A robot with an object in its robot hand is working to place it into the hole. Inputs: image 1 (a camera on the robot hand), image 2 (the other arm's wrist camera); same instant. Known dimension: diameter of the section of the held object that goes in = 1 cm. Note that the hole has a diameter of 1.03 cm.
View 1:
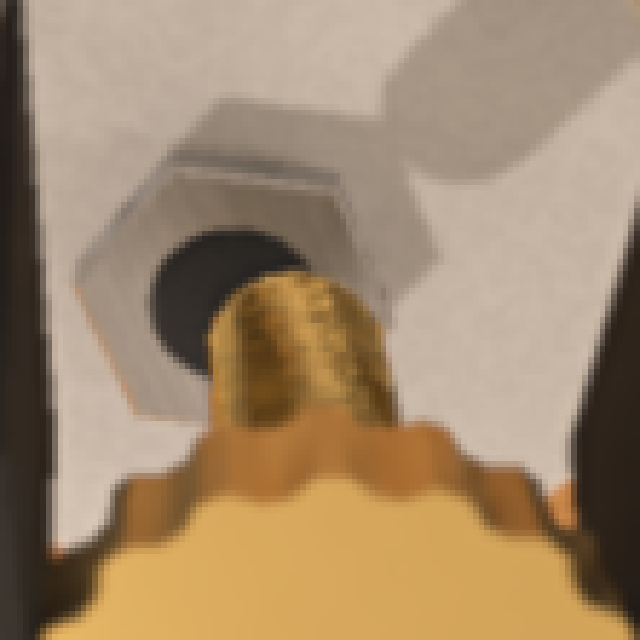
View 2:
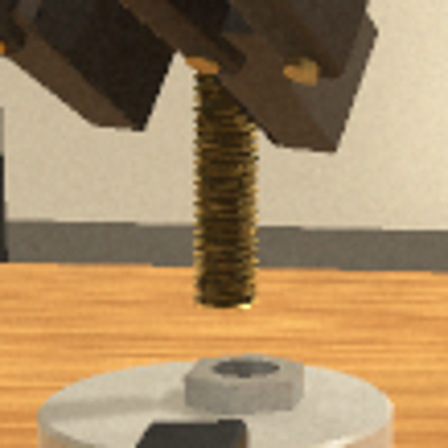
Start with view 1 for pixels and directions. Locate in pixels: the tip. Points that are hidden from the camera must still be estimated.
[297, 350]
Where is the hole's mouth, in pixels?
[234, 305]
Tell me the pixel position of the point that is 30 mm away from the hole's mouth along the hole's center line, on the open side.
[249, 476]
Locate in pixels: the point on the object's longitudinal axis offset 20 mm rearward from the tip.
[310, 471]
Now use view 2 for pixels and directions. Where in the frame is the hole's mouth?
[245, 368]
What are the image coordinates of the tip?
[225, 303]
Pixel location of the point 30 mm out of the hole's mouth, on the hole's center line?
[243, 177]
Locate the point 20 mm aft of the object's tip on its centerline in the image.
[225, 176]
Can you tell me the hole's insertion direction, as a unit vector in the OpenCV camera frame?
[-0.05, 0.97, 0.25]
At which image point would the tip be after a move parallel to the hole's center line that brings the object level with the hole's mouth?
[226, 365]
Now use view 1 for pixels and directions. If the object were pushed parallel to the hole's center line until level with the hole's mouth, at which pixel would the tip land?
[289, 301]
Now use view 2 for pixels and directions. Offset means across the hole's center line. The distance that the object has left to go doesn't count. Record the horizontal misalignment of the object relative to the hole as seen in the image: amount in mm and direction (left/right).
3 mm left
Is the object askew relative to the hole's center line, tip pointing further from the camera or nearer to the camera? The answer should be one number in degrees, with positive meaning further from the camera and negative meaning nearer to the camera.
0
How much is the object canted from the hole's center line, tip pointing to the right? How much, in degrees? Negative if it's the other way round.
-1
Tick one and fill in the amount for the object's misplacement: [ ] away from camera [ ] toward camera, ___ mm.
Away from camera, 2 mm
